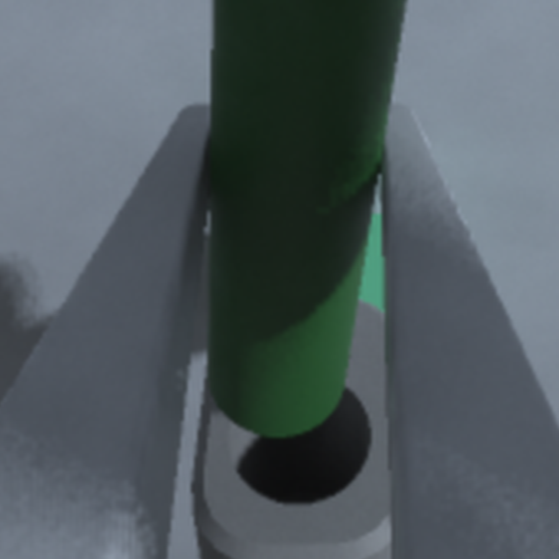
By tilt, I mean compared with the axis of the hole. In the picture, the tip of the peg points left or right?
left
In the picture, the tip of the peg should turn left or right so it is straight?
right
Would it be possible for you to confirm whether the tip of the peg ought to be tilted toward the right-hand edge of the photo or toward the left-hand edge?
It ought to be tilted toward the right-hand edge.
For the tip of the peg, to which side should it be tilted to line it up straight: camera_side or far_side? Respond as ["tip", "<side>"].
["tip", "camera_side"]
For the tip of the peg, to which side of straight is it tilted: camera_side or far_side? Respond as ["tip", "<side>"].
["tip", "far_side"]
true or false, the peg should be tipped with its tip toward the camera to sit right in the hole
true
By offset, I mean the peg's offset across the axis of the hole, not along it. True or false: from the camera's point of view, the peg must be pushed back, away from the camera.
False
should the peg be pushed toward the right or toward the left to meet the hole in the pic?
toward the right
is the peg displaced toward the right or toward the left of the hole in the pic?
toward the left
